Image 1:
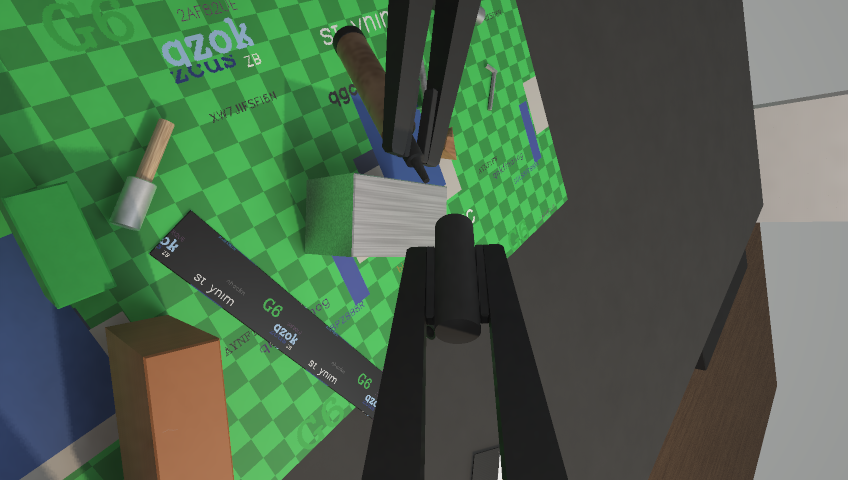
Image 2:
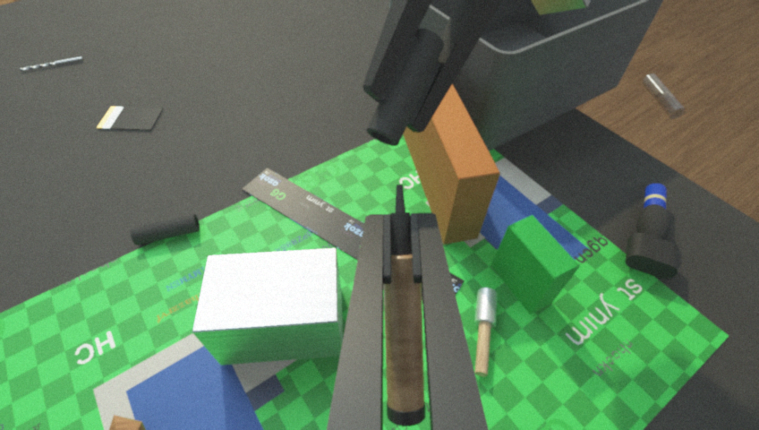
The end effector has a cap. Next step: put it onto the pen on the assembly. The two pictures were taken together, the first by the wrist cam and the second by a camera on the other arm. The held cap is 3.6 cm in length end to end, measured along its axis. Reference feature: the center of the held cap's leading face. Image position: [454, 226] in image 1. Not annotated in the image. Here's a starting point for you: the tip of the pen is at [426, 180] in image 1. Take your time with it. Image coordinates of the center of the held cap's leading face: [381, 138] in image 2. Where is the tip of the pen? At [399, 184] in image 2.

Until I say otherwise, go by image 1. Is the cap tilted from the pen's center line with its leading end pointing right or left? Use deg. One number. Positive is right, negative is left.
+19
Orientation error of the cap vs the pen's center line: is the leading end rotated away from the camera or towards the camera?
away
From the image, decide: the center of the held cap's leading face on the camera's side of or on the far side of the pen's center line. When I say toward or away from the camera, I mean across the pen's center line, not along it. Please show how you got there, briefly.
Image 1: leading end at [454, 226], pen at [426, 180]
Image 2: leading end at [381, 138], pen at [399, 184]
Let g be the gap along the axis, d the offset away from image 1's camera, and s the offset to the right in image 1
s ≈ 0.5 mm
In image 1 it looks 15.6 mm out along the axis: 0.82 g + 0.57 d = 15.6
In image 2 it looks -5.1 mm across the axis (right is positive): -0.88 d - 0.47 s = -5.1
Solving: g = 15.2 mm, d = 5.5 mm
Answer: far side
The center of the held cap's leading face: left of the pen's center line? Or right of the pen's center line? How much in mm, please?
right, 0.5 mm
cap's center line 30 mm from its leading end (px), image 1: [457, 311]
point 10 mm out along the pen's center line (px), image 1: [440, 205]
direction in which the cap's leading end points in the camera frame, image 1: [0.02, -0.73, 0.69]
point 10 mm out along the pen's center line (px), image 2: [398, 152]
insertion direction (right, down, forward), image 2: [0.03, 1.00, 0.02]
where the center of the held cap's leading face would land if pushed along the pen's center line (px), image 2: [383, 185]
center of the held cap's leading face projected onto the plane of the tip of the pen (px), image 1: [433, 189]
